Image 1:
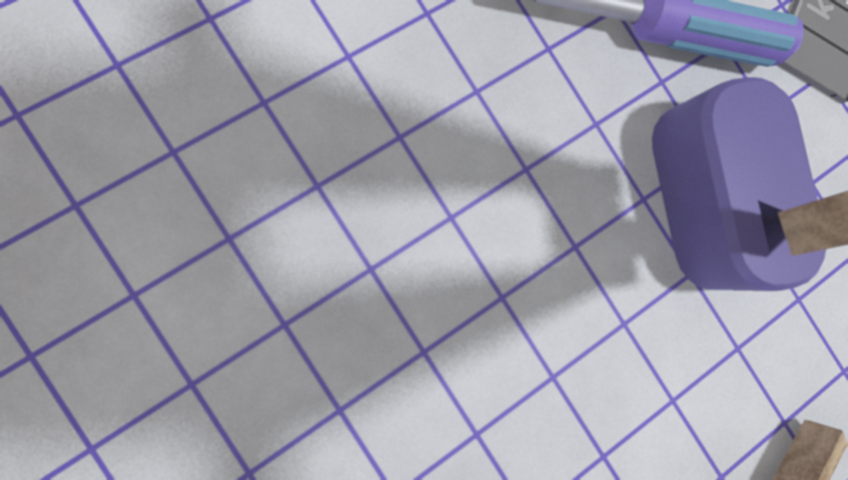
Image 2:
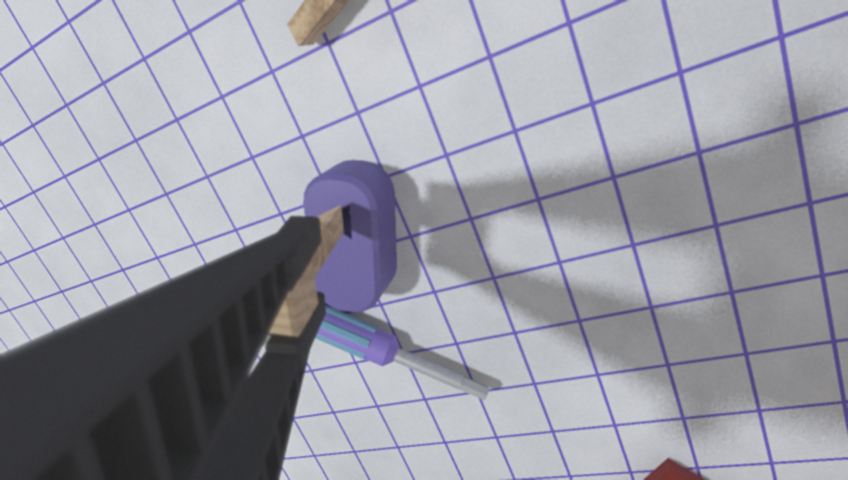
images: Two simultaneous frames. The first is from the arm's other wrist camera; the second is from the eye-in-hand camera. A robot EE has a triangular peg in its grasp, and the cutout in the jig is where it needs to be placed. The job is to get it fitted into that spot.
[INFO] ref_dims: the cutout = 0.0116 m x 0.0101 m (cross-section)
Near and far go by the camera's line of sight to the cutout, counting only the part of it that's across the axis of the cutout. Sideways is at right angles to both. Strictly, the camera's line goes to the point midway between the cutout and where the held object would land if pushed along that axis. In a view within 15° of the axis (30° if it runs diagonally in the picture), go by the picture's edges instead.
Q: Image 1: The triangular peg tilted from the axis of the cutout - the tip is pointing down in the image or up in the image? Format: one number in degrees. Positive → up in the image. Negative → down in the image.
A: -7
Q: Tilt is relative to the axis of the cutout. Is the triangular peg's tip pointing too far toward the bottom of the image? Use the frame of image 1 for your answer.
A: Yes
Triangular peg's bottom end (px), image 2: (333, 217)
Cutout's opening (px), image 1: (776, 223)
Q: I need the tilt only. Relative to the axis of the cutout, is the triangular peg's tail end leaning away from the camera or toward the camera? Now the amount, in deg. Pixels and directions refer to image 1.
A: Toward, 5 deg
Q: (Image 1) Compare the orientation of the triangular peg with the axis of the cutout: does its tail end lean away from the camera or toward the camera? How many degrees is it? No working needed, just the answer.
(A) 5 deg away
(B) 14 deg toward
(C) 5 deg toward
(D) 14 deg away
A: C
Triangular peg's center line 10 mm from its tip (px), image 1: (838, 221)
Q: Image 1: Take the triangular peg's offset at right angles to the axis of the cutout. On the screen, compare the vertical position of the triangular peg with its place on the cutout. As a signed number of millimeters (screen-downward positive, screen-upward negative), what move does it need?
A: -2.3 mm
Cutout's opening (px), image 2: (340, 221)
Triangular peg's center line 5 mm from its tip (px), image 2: (328, 225)
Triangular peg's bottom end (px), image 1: (795, 232)
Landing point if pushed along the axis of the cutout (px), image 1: (781, 234)
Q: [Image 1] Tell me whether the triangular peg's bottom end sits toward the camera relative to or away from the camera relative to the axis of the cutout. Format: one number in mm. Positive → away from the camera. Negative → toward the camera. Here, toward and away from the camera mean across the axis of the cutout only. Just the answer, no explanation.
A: 0.8
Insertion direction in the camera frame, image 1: [-0.16, 0.09, 0.98]
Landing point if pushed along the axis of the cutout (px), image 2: (338, 213)
